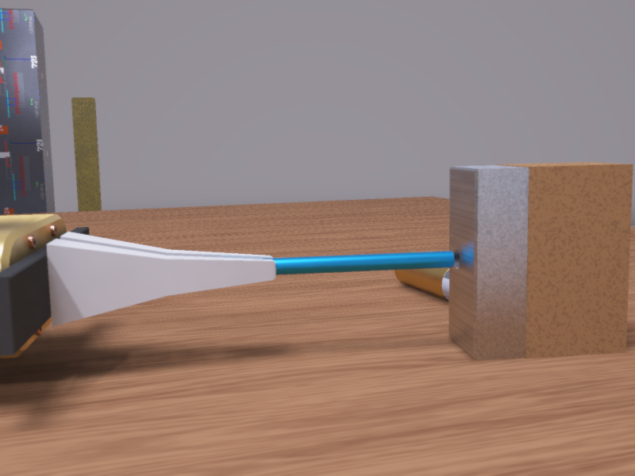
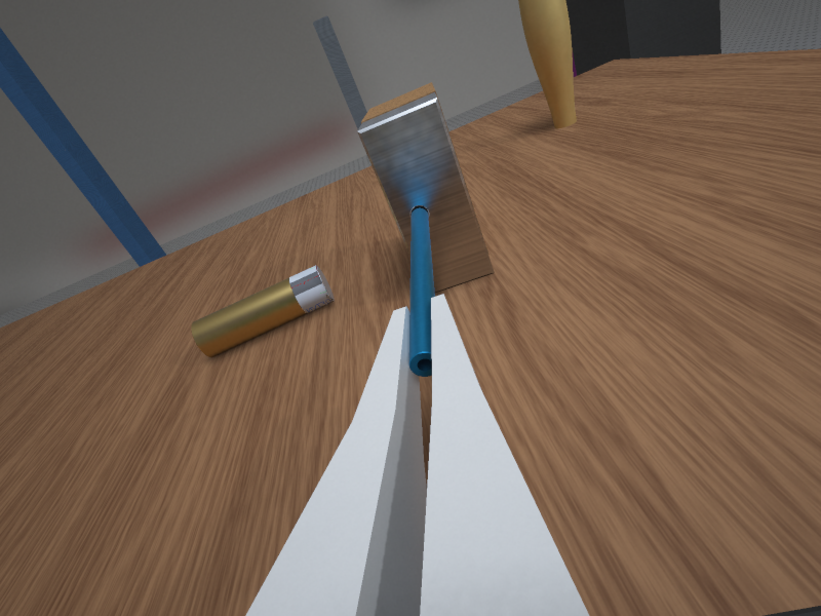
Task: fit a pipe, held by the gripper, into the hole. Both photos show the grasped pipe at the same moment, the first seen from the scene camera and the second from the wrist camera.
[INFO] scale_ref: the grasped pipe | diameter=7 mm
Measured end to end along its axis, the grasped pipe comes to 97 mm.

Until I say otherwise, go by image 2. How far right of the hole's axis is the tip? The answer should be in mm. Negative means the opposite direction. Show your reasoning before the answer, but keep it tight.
Tip at [419, 216], hole at [419, 214]
Gap along the axis ≈ 2.2 mm
Pushed straight in, it lands at [419, 214]
Its miss has a component of 0.0 px left
Scale that way ≈ 2.44 px/mm
Offset = 0.0 / 2.44 = 0.0 mm
Answer: 0.0
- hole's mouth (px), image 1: [456, 259]
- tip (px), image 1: [451, 259]
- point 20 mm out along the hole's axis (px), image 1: [410, 260]
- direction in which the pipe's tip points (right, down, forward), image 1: [0.99, -0.04, 0.13]
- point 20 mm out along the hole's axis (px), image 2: [420, 232]
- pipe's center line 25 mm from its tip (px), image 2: [420, 239]
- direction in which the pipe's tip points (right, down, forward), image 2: [-0.01, -0.52, 0.86]
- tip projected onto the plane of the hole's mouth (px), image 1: [456, 259]
